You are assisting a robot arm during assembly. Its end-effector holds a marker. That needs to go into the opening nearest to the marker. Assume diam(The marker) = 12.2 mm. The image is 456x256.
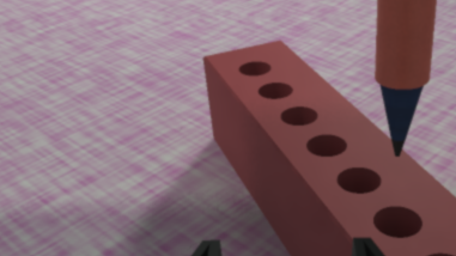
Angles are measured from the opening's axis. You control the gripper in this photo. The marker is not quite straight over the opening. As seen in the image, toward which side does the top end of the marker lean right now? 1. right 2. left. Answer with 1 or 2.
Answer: 2

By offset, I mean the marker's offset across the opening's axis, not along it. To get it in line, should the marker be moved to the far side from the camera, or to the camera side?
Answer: To the camera side, 1 mm.

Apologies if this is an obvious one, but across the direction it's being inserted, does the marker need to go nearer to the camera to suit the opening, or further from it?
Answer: nearer

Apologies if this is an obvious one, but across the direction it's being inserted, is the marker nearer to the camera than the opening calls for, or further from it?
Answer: further

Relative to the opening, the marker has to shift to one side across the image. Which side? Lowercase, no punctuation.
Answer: right

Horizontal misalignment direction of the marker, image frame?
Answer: left

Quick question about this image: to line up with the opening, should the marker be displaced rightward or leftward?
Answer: It should be displaced rightward.

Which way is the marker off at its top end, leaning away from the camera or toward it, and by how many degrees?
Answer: Away from the camera, 3°
